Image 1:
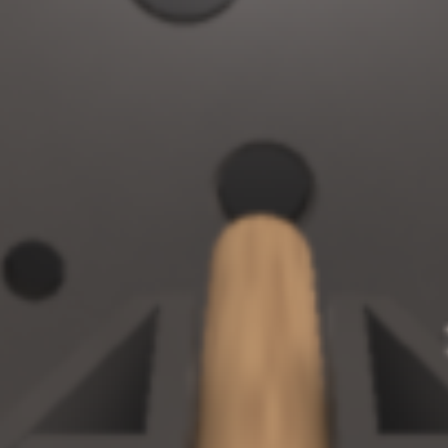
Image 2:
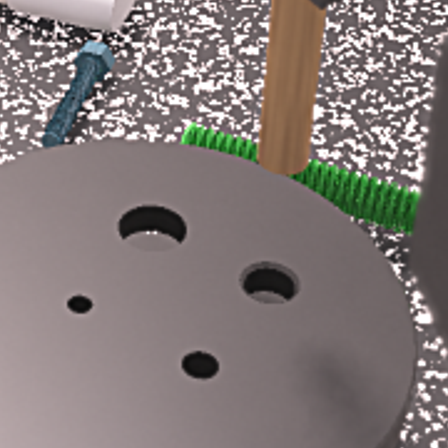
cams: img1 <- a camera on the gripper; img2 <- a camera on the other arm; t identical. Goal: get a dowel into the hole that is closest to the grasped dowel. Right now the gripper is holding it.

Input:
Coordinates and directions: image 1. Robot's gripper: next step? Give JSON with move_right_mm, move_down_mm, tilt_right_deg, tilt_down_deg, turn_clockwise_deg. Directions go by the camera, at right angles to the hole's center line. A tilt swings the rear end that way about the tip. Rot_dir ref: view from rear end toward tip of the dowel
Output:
{"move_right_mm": 0.2, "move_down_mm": -0.1, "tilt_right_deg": 0, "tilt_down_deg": 0, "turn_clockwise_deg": 0}
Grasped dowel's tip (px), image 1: (261, 265)
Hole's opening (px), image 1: (263, 194)
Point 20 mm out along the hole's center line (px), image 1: (263, 254)
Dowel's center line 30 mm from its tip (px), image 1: (261, 400)
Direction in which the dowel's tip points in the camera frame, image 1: [0.00, -0.21, 0.98]
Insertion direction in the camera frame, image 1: [0.00, -0.22, 0.98]
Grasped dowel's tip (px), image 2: (282, 158)
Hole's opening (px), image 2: (269, 282)
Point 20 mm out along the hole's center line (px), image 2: (281, 172)
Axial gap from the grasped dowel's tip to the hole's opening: 0.0226 m
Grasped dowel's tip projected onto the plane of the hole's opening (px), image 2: (269, 283)
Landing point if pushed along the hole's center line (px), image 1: (261, 195)
